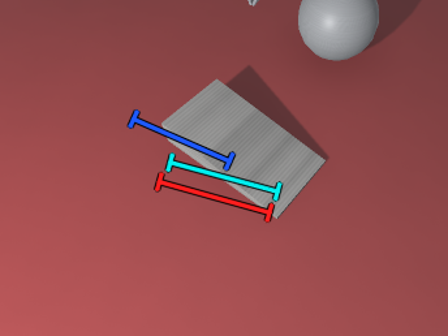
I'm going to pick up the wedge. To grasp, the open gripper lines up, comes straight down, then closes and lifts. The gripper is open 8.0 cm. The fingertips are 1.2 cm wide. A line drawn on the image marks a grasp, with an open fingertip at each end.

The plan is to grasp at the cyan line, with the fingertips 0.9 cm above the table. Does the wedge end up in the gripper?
No.
